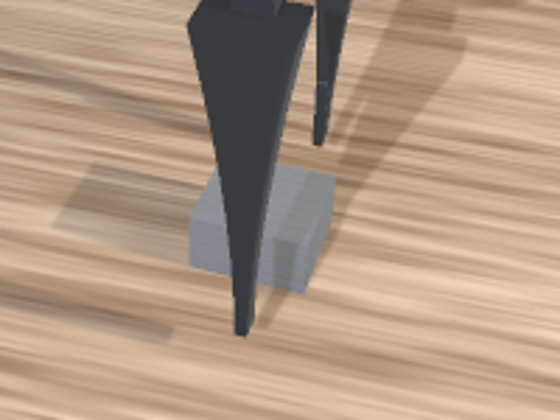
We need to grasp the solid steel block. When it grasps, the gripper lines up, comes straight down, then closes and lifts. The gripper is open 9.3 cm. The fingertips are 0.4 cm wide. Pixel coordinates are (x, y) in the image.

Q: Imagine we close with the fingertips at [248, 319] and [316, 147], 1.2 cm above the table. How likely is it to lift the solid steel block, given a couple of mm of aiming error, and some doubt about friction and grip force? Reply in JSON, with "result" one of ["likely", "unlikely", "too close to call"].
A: {"result": "likely"}
